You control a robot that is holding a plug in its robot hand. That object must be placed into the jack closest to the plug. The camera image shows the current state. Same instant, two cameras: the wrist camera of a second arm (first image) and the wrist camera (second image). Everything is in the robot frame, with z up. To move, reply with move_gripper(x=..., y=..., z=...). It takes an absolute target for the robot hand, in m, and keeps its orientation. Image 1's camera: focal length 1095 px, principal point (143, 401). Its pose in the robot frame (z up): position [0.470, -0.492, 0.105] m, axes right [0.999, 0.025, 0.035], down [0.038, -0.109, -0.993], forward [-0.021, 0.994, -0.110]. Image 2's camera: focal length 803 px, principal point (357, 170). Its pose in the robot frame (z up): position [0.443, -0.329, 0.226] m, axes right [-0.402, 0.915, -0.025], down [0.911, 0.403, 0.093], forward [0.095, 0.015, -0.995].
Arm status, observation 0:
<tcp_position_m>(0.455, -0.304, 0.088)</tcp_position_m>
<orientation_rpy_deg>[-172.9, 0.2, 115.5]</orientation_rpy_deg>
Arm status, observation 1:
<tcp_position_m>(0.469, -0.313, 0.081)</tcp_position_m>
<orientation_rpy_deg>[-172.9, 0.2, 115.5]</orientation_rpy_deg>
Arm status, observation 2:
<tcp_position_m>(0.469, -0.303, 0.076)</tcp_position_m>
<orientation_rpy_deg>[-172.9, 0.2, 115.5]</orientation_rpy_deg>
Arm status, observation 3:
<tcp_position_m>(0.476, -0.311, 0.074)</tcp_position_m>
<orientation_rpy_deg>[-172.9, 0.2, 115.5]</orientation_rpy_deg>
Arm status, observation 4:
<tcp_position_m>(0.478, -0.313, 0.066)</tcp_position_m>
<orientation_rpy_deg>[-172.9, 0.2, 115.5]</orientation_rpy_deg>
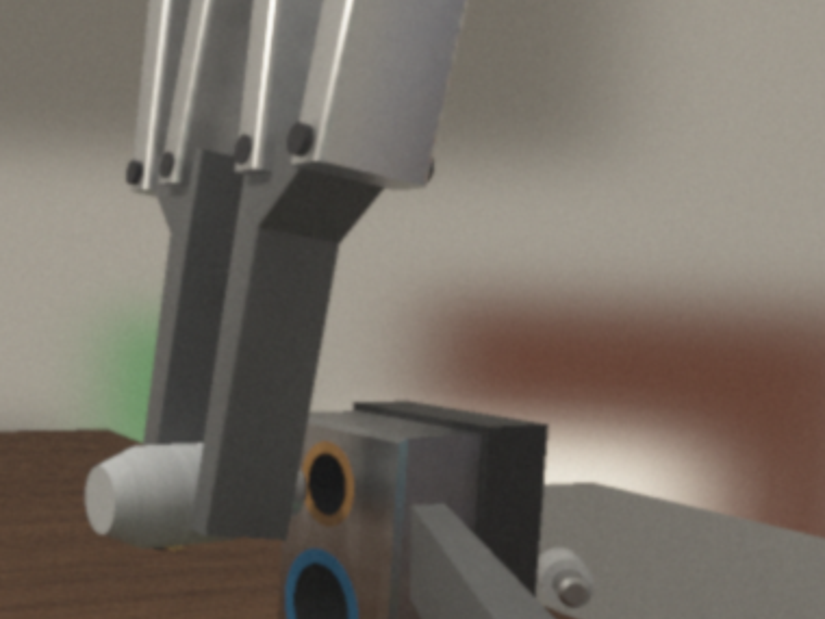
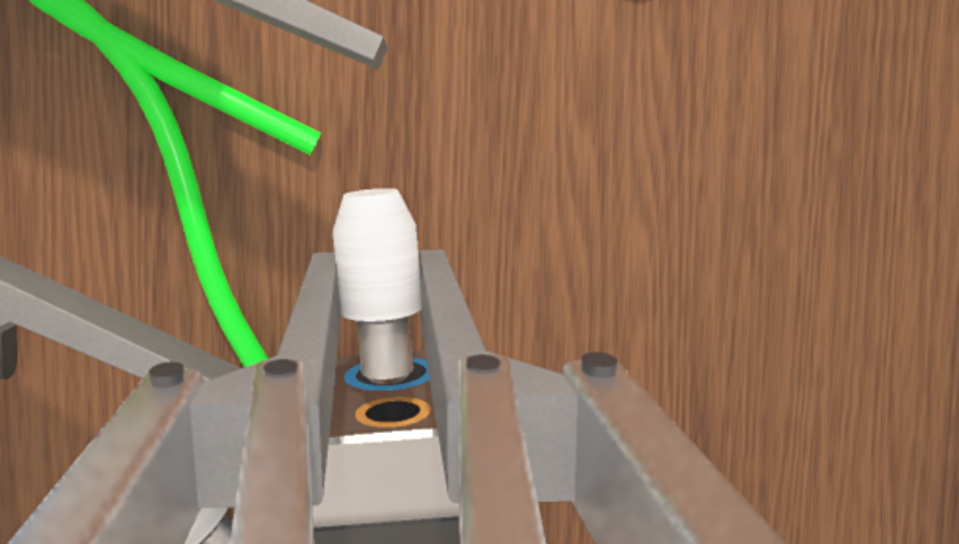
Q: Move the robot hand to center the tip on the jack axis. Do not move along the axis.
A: move_gripper(x=0.478, y=-0.313, z=0.066)

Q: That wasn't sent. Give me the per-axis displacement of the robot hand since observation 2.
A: (0.009, -0.010, -0.010)

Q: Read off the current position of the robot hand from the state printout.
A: (0.478, -0.313, 0.066)
